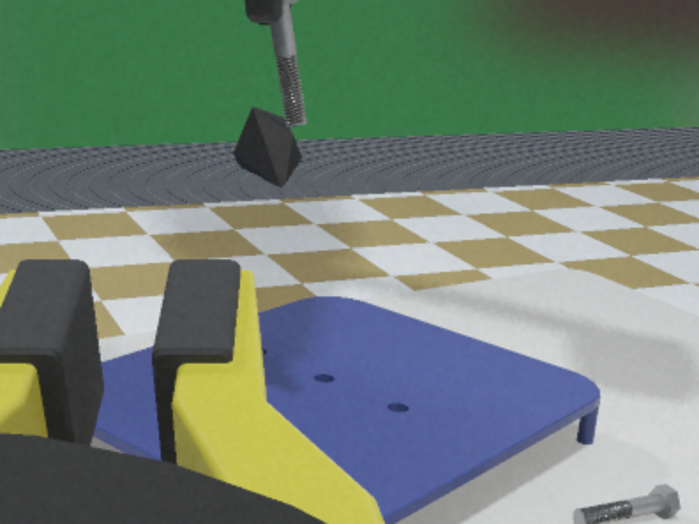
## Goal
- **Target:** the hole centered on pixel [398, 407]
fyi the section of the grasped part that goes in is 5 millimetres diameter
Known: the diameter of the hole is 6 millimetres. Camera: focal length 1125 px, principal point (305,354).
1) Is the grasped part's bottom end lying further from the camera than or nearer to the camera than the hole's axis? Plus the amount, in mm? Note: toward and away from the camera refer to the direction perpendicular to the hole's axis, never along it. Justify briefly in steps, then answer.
Tip at (296,124), hole at (398,407)
Gap along the axis ≈ 80.1 mm
Pushed straight in, it lands at (281,447)
Its miss has a component of 47.9 px nearer to the camera
Scale that way ≈ 1.66 px/mm
Offset = 47.9 / 1.66 = 28.9 mm
Answer: 28.9 mm nearer
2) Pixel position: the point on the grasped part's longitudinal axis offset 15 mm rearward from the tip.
(285,55)
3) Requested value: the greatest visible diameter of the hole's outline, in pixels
22
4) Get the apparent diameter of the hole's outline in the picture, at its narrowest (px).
9
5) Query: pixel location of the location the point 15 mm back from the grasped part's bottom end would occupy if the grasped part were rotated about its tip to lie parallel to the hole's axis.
(299,55)
